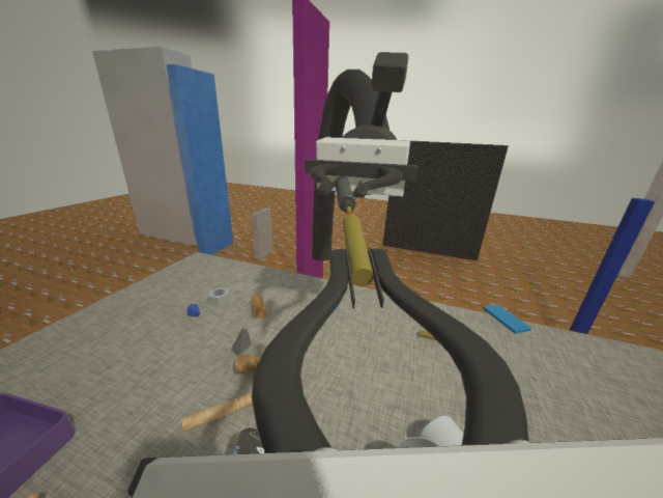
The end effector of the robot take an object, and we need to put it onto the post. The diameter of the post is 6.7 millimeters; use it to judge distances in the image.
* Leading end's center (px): (351, 222)
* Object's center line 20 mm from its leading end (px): (354, 241)
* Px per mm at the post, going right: 1.6
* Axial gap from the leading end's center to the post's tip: 14 mm
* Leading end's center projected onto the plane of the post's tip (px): (348, 213)
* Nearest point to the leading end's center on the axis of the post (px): (351, 221)
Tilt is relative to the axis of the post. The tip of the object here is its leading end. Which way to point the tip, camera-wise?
Away from the camera.
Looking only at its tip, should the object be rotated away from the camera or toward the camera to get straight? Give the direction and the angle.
Away from the camera, 7°
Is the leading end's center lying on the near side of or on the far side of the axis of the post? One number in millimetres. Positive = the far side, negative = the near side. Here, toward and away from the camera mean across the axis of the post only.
1
